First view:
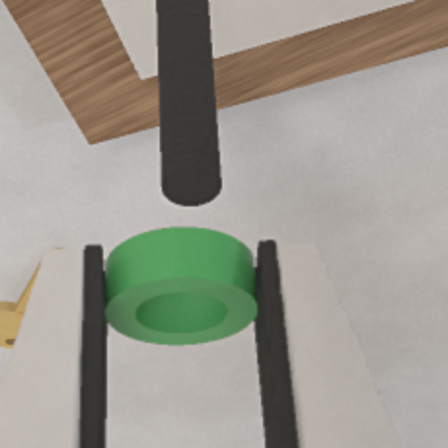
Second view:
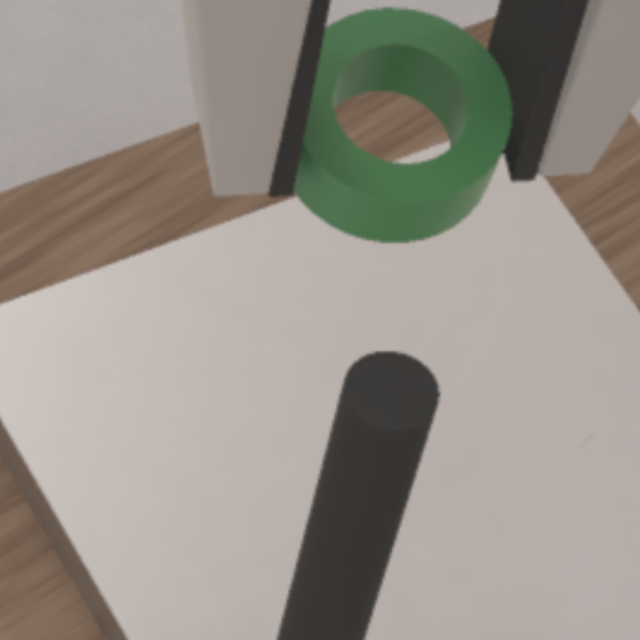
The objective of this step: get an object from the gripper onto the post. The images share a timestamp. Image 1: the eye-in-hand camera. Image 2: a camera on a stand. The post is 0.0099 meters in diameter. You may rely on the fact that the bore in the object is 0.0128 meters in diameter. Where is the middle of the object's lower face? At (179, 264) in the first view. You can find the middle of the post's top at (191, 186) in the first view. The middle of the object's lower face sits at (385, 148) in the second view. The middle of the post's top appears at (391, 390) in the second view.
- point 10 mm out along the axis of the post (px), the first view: (194, 234)
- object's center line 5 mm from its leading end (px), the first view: (180, 295)
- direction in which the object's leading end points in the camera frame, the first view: [-0.02, -0.89, 0.45]
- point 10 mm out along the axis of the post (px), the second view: (408, 331)
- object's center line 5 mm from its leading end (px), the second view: (395, 120)
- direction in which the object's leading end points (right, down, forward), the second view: [-0.06, 0.33, 0.94]
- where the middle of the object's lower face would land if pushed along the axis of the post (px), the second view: (346, 303)
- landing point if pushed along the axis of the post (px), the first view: (174, 138)
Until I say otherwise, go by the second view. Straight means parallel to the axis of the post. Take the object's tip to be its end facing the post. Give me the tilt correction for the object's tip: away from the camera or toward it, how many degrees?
Toward the camera, 8°
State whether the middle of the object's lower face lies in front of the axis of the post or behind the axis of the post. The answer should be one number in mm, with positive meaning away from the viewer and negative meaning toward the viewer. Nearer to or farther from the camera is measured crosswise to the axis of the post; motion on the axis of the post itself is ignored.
9
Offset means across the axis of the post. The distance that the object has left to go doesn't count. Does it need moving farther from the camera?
No.
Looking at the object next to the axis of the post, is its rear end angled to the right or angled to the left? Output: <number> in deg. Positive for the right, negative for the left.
3
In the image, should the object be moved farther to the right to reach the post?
Yes
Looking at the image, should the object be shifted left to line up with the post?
No
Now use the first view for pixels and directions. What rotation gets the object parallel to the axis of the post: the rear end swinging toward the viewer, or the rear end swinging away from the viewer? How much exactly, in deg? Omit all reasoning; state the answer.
toward, 8 deg
